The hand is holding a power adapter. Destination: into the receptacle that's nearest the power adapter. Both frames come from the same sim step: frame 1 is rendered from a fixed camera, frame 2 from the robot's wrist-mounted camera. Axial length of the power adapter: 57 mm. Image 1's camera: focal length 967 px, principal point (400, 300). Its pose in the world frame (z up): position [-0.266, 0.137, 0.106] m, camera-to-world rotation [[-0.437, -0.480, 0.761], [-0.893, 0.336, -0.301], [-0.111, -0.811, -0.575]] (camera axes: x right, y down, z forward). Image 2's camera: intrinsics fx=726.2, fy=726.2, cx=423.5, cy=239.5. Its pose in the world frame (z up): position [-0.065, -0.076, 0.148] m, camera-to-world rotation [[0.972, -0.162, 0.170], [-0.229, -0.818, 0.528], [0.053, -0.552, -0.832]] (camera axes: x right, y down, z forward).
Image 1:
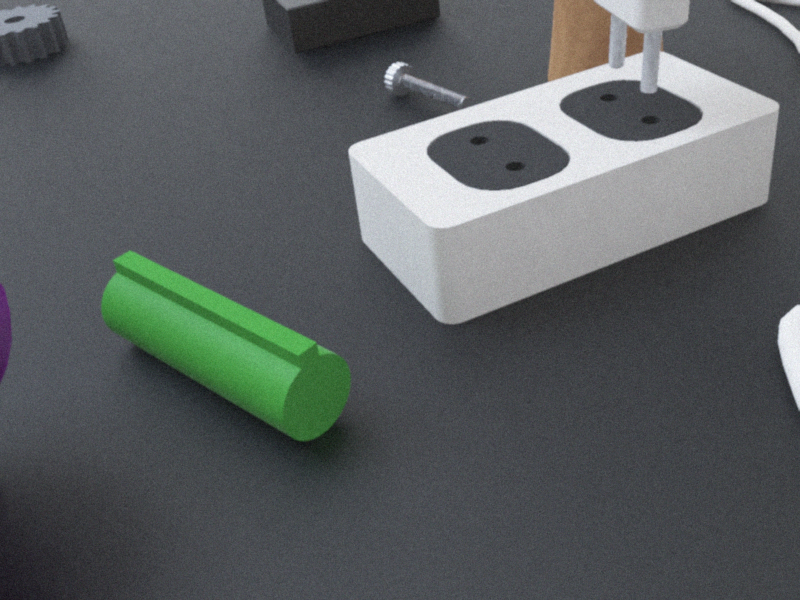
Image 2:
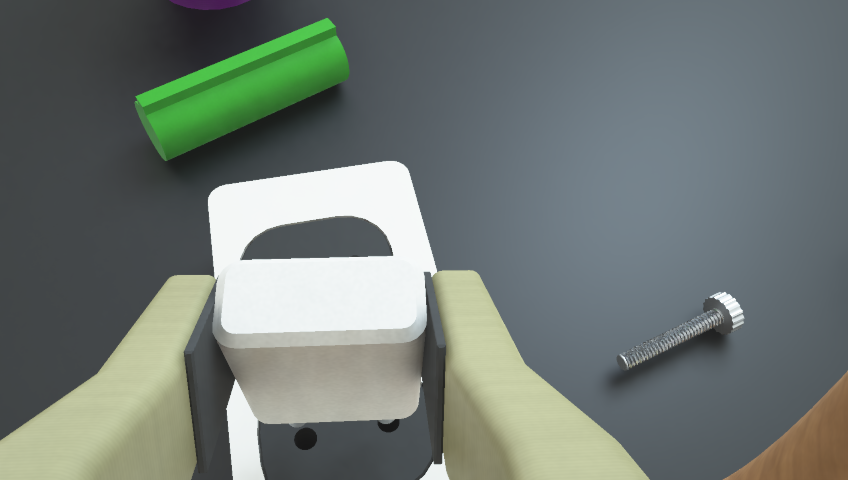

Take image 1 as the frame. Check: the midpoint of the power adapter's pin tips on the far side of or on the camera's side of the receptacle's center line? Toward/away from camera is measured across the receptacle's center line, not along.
Camera's side
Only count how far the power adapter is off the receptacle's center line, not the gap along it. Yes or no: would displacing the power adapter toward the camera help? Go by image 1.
No
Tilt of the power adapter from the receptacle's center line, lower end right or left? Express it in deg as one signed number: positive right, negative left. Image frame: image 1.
-2.1
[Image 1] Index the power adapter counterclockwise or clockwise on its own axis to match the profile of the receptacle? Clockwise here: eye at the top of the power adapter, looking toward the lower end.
Counterclockwise
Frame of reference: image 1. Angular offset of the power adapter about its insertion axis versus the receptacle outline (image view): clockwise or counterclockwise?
clockwise
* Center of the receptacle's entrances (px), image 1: (629, 108)
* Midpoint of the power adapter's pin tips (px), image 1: (632, 78)
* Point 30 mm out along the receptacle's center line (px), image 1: (632, 3)
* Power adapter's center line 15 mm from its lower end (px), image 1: (635, 25)
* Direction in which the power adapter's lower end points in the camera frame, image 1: [0.07, 0.81, 0.58]
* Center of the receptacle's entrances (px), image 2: (347, 430)
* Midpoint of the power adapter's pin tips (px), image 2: (341, 416)
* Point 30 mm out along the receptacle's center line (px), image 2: (342, 378)
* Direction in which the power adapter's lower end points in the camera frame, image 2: [-0.04, 0.52, 0.85]
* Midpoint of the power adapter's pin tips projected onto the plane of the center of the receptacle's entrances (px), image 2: (343, 430)
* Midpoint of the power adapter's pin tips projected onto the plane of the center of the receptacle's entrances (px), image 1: (631, 109)
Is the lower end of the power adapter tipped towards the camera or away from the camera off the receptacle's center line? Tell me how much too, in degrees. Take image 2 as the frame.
1.8° away
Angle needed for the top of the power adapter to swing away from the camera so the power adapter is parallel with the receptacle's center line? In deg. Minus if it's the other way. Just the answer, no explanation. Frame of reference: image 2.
1.8
